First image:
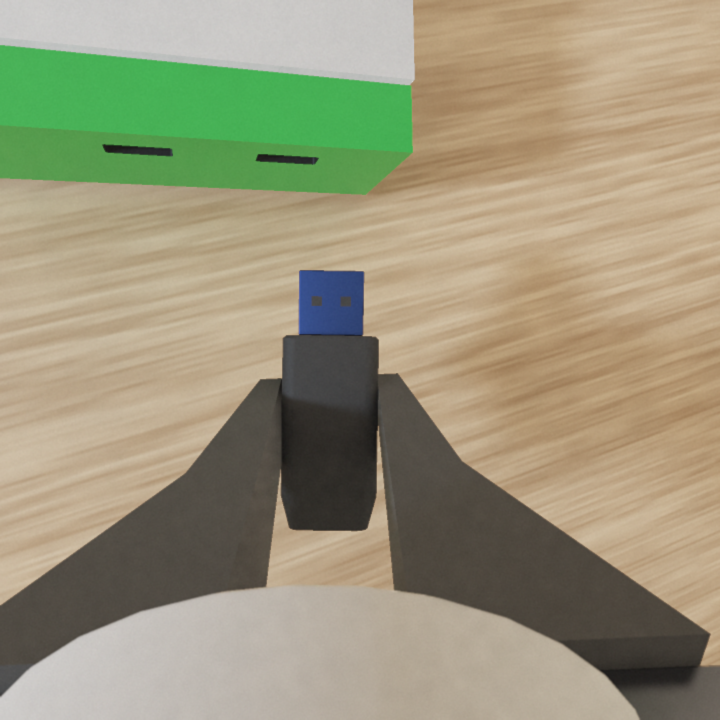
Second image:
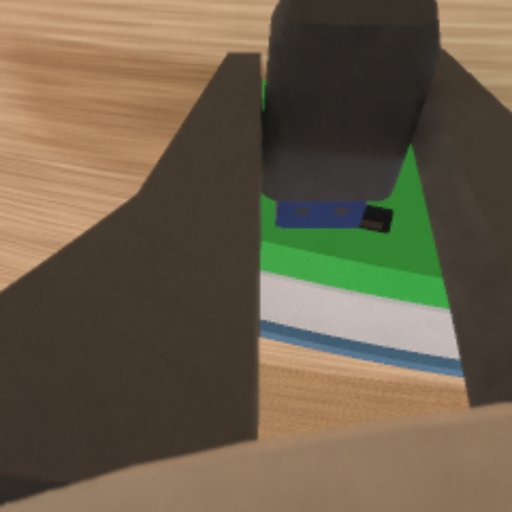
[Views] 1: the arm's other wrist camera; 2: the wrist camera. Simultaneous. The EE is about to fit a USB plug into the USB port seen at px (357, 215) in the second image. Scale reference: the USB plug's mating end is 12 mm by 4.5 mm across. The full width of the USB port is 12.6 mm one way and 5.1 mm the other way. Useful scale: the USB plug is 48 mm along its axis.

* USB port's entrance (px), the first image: (287, 159)
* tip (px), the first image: (332, 271)
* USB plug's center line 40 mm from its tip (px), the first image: (329, 484)
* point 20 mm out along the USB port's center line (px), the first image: (289, 256)
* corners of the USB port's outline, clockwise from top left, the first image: (257, 153), (319, 157), (314, 164), (255, 161)
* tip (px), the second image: (316, 215)
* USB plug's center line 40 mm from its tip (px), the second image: (354, 44)
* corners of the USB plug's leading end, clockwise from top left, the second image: (274, 201), (357, 201), (359, 228), (275, 228)
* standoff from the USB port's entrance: 24.9 mm
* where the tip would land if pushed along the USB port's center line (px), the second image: (307, 280)
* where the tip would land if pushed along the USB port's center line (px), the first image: (328, 137)

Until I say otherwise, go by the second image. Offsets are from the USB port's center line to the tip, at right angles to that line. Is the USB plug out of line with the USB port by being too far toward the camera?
Yes

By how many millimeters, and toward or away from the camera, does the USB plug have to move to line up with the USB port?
14.2 mm away from the camera.

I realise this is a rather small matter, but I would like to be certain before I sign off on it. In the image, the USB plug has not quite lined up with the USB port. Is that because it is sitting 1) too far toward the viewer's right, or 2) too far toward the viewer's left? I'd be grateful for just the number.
2

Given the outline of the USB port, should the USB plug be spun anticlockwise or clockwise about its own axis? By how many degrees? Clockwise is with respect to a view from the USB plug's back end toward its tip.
clockwise, 15°

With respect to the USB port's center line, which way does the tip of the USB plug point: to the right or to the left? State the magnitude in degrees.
left, 2°

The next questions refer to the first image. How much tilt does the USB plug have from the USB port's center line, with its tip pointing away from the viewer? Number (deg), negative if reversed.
0
